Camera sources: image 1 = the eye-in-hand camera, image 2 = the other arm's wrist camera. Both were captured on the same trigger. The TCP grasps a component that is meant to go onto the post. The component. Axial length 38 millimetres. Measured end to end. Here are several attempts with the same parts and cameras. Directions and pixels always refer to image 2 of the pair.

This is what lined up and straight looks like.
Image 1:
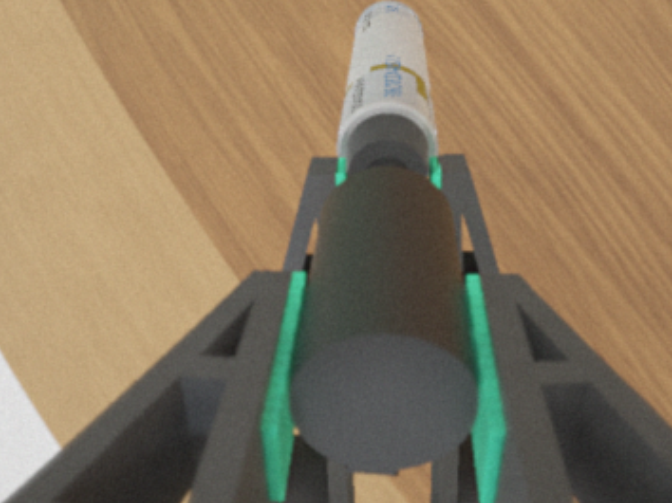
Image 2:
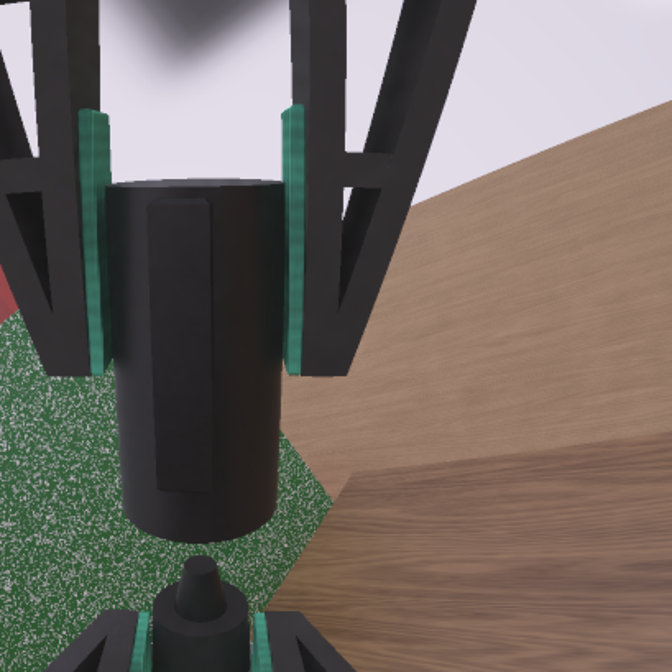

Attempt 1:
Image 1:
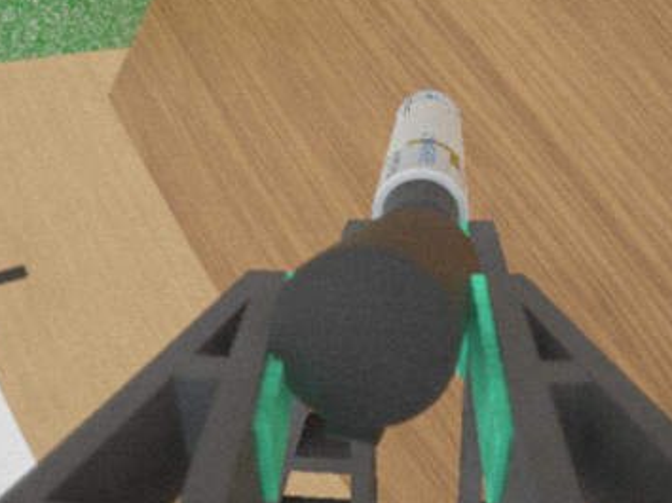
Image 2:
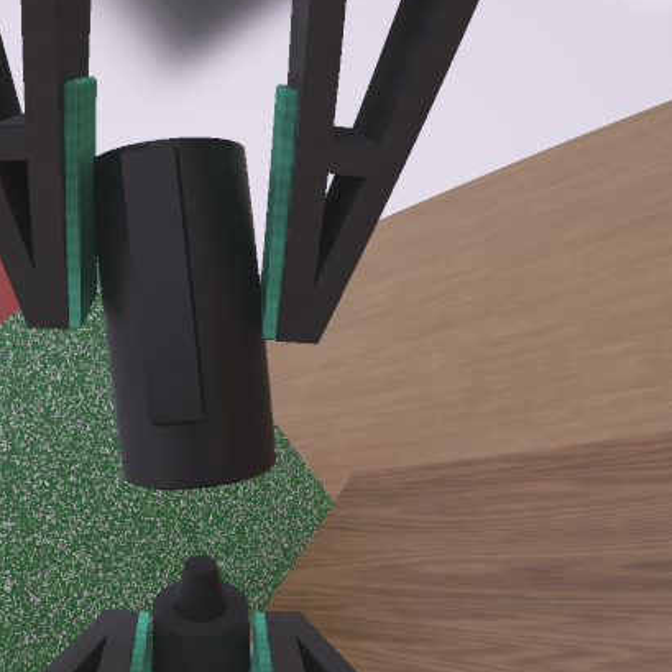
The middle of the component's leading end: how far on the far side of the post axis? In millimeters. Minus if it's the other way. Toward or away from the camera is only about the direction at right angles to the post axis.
2.0
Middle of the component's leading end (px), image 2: [199, 468]
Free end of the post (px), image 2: [200, 564]
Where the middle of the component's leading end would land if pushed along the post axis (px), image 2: [200, 555]
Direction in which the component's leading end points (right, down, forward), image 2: [0.11, 0.98, 0.14]

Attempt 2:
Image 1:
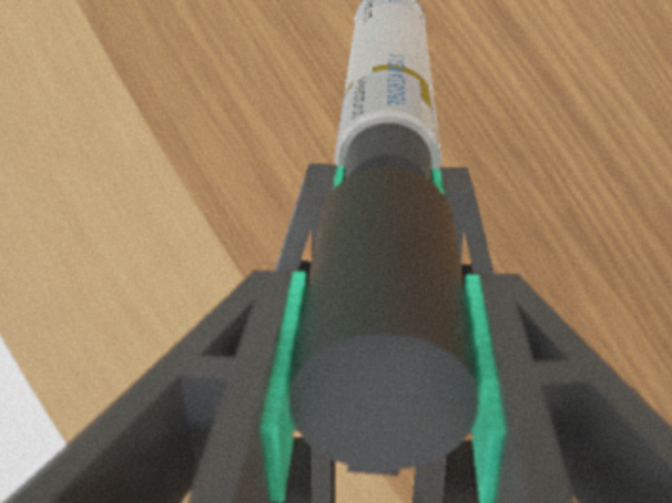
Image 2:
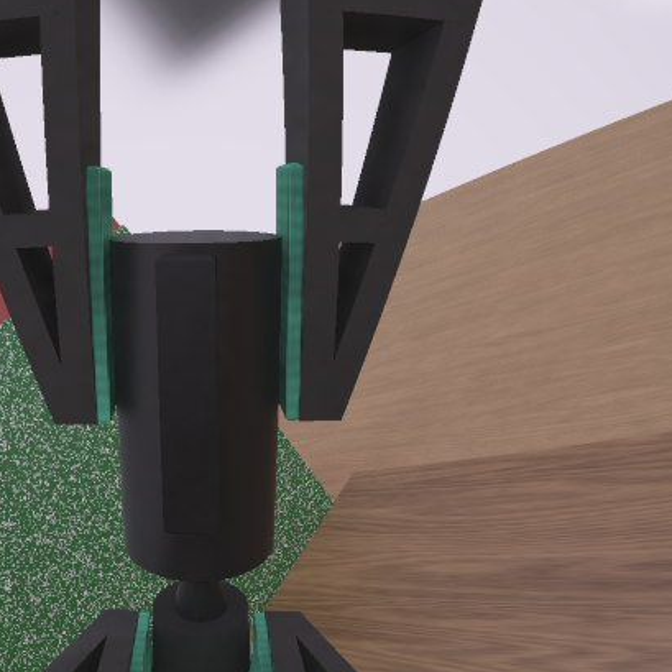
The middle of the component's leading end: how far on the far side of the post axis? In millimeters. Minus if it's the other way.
0.3
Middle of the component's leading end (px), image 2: [199, 542]
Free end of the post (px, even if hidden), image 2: [200, 564]
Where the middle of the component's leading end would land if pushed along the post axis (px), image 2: [199, 563]
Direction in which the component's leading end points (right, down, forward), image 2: [0.02, 0.95, 0.32]
